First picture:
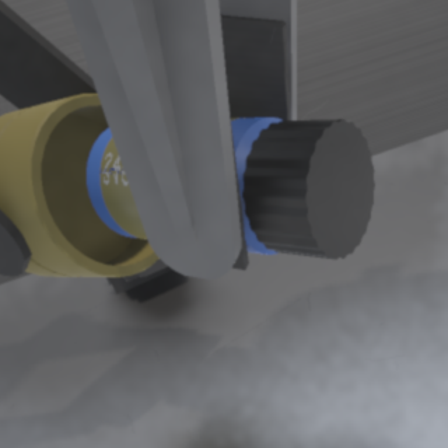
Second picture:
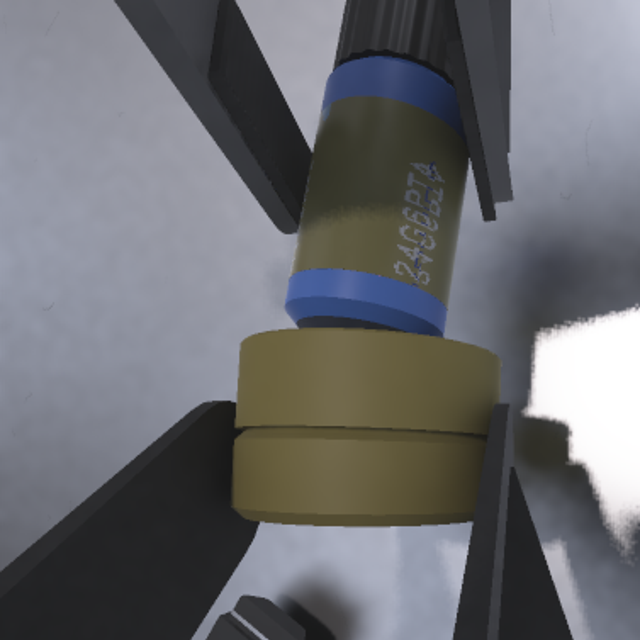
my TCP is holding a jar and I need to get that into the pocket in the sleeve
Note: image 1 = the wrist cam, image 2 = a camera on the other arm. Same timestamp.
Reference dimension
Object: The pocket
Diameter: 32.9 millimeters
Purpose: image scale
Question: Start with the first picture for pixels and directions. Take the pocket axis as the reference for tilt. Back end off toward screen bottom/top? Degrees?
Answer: Toward screen bottom, 6.5°
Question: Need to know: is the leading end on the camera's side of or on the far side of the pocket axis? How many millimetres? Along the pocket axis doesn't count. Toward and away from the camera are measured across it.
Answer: 1.9 mm to the far side
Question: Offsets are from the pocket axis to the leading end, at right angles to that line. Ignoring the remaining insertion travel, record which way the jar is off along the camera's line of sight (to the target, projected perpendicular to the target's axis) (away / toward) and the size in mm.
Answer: Away, 1.9 mm
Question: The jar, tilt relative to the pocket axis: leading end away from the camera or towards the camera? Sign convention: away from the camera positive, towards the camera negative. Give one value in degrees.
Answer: 2.4
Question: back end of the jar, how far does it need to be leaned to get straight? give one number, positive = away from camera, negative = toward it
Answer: +2.4°
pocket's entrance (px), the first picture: [116, 187]
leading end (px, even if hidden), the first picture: [130, 180]
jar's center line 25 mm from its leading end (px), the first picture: [220, 185]
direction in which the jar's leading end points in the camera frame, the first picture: [-0.86, -0.15, 0.50]
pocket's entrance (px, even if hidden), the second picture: [377, 354]
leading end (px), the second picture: [364, 337]
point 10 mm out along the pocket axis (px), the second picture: [380, 289]
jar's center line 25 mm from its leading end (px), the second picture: [389, 185]
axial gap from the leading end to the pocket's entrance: 2.6 mm
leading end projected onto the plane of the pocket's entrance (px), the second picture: [363, 354]
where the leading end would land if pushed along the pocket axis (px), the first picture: [122, 181]
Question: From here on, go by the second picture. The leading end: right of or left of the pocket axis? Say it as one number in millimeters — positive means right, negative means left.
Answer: -2.1
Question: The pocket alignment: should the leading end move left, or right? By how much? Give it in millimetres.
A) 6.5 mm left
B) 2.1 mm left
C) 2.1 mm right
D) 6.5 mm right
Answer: C
